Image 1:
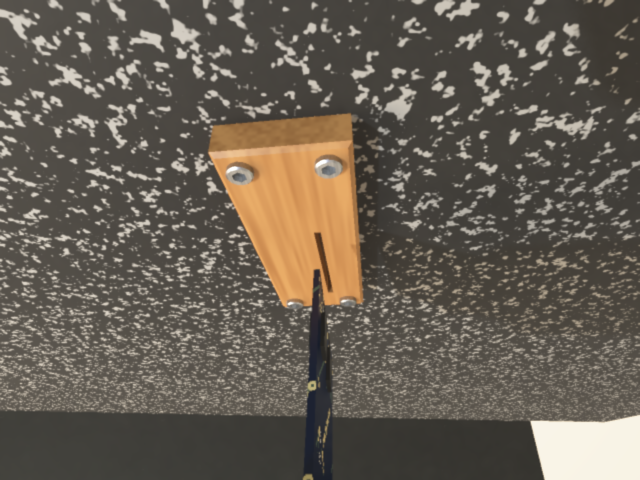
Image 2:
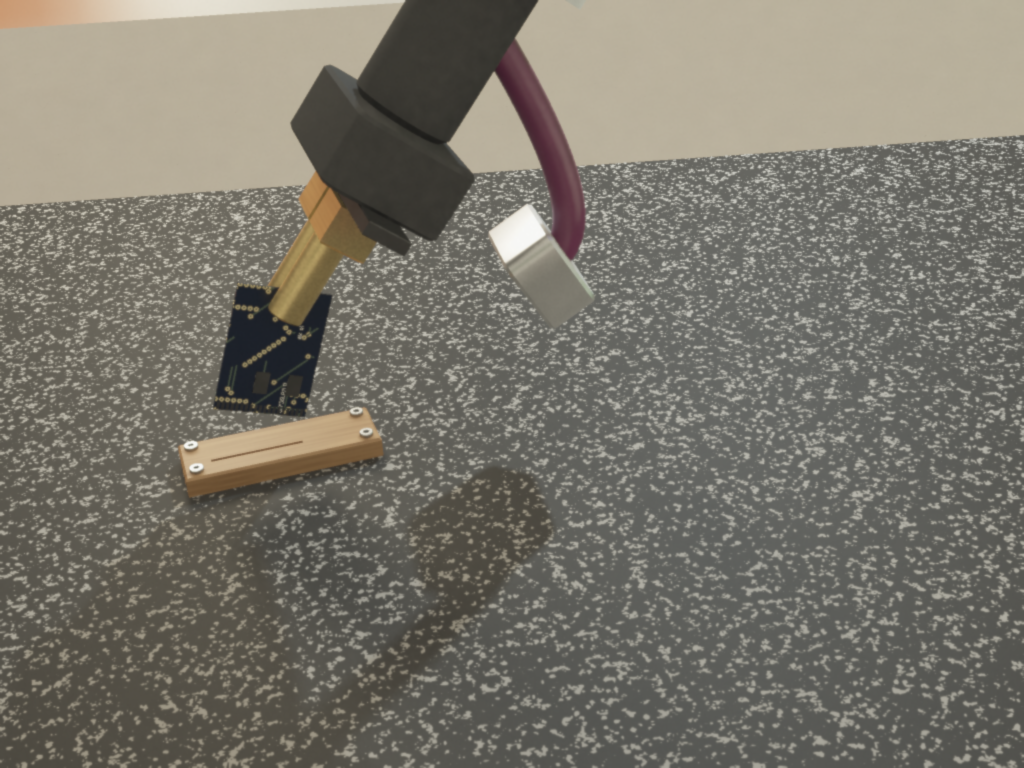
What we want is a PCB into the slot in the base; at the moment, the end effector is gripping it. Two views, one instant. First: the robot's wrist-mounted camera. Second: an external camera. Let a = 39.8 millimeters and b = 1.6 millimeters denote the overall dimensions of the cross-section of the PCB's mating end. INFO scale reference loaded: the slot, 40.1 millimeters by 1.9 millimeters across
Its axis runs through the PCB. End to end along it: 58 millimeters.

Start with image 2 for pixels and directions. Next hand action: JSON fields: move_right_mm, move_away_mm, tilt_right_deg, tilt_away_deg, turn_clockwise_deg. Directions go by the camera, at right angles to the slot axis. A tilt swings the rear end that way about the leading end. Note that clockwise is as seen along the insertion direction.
{"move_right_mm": -3.5, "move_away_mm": -0.3, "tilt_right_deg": -19, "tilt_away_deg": -1, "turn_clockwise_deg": -1}
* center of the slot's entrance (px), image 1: (324, 266)
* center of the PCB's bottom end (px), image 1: (324, 319)
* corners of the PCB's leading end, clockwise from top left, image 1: (313, 269), (320, 268), (332, 359), (327, 359)
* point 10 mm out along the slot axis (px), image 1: (325, 295)
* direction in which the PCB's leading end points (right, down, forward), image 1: [0.02, -0.65, 0.76]
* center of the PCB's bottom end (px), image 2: (259, 412)
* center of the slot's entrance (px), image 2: (257, 451)
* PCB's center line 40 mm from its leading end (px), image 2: (277, 328)
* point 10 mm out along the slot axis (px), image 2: (254, 431)
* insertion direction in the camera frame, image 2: [0.05, 0.87, 0.49]
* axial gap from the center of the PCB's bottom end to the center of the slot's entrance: 19 mm
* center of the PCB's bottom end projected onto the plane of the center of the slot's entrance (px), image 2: (265, 449)
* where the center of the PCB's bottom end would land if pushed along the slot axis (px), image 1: (323, 261)
